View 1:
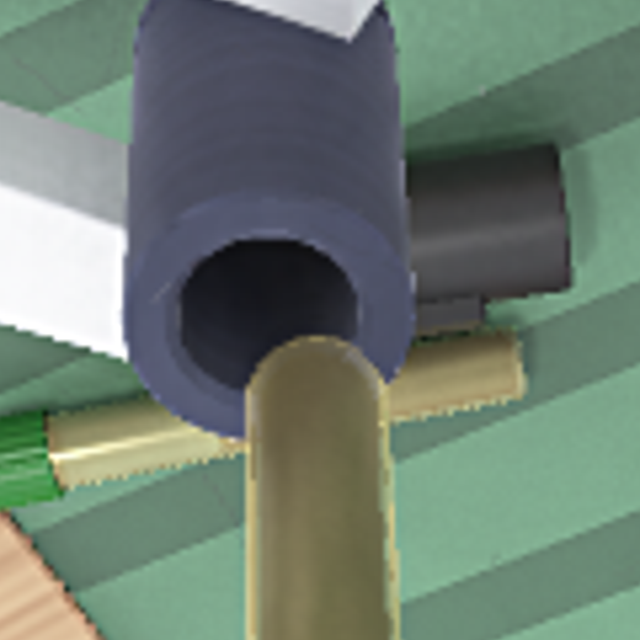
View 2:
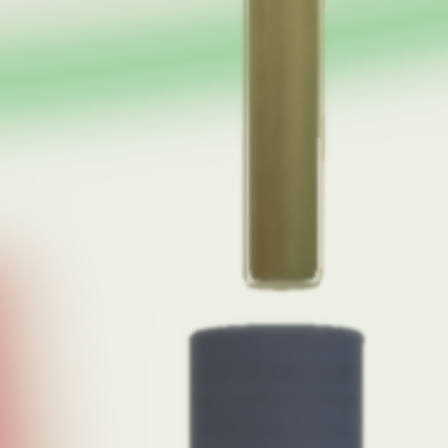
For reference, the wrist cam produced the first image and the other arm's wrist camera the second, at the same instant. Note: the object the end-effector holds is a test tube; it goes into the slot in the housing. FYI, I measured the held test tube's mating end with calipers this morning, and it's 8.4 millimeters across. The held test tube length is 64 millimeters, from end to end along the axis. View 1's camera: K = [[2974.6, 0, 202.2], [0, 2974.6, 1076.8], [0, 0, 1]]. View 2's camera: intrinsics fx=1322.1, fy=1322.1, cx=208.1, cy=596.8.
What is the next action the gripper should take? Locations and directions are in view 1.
Shift the test tube 2.9 mm left and 1.4 mm towards the camera. Then slide it straight in.
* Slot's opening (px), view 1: (267,323)
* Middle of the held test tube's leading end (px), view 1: (316,390)
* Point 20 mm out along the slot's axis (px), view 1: (269,524)
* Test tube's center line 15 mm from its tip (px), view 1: (321,544)
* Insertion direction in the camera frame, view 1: [0.01, -0.74, 0.68]
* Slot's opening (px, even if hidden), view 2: (276,332)
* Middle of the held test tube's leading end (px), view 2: (282,286)
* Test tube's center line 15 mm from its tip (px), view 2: (283,137)
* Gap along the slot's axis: 5.1 mm
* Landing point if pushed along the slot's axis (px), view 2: (282,335)
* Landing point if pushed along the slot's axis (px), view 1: (315,342)
